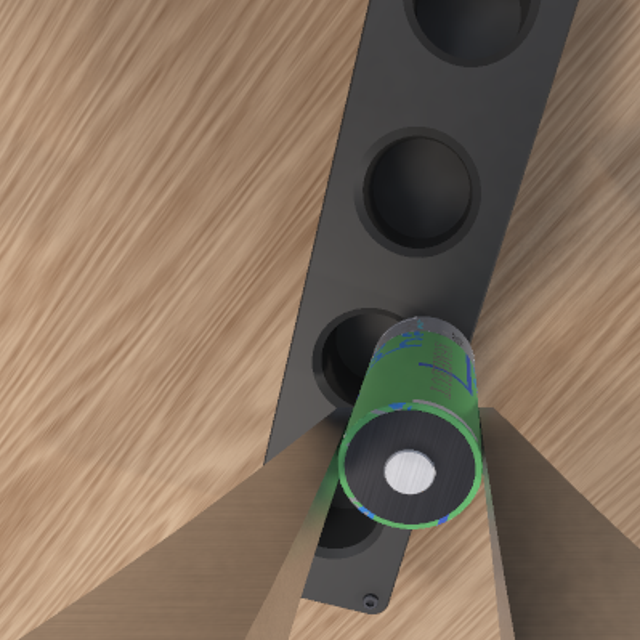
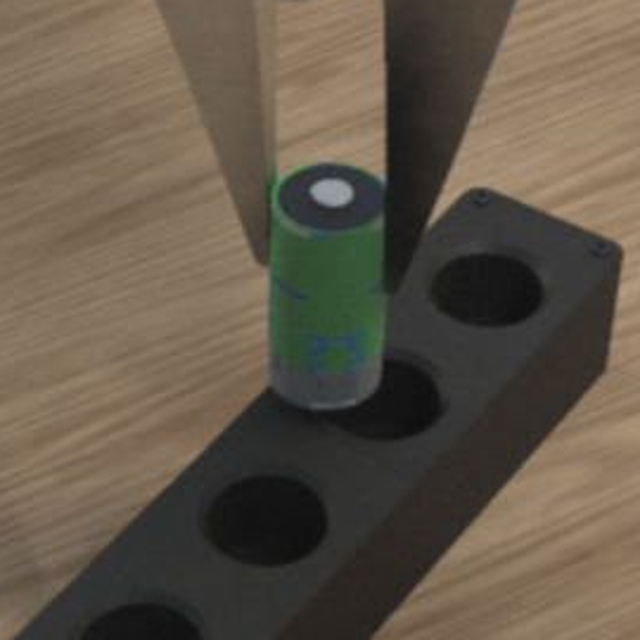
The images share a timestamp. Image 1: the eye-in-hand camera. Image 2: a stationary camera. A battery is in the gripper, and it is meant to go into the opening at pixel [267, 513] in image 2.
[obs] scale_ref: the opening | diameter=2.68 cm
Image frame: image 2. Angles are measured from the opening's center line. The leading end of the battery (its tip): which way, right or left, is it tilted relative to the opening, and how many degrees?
Left, 1.7°
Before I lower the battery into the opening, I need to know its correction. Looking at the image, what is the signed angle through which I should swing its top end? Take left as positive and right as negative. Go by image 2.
1.7°
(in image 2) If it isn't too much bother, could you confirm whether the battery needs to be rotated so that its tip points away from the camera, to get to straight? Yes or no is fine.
Yes
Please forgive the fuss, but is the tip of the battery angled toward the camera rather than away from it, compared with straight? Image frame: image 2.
Yes
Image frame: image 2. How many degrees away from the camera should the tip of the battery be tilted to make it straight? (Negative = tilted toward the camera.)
3.0°
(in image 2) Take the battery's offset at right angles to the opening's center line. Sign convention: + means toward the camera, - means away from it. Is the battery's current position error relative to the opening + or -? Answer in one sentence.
The error is -.
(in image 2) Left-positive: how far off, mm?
-13 mm
